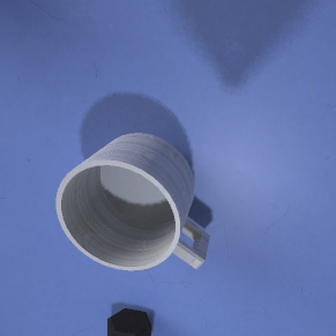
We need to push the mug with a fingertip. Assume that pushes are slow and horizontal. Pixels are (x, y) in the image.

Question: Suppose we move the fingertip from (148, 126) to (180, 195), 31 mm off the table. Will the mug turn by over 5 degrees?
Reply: Yes.
